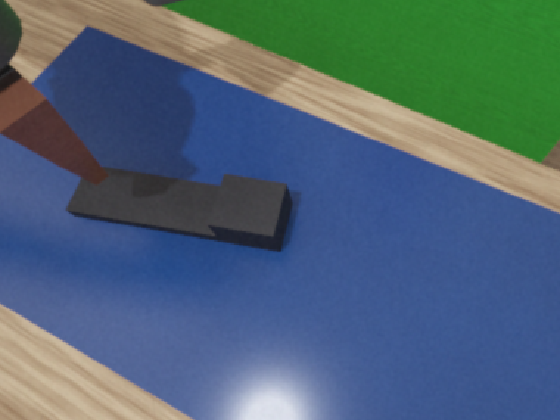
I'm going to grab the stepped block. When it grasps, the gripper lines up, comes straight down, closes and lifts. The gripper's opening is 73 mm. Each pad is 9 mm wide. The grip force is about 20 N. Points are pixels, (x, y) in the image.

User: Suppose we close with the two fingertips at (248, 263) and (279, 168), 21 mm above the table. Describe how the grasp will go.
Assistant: It's held firmly, and lifts cleanly.
